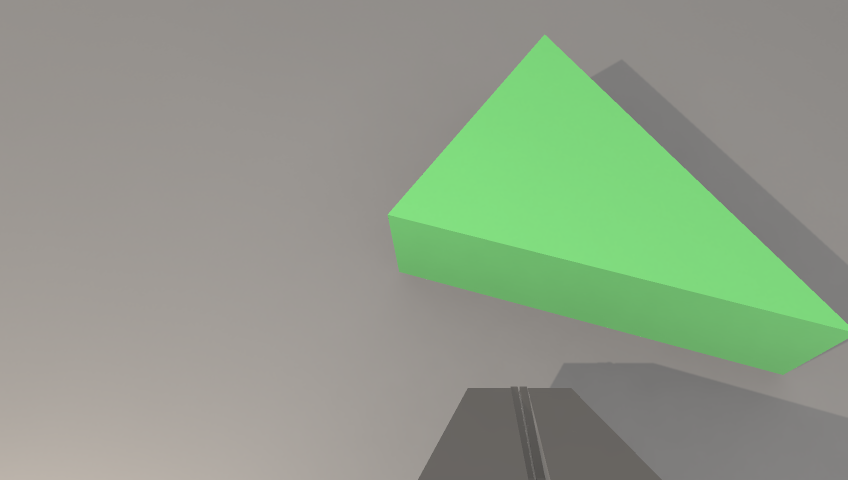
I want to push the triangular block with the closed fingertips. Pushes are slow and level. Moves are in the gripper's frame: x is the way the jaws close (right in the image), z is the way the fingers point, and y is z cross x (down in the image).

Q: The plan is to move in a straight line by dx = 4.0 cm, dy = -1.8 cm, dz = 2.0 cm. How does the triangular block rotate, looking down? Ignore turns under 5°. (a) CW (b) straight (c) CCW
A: c

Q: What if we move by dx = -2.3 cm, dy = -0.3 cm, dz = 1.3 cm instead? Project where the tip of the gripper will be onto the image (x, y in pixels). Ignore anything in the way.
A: (385, 364)
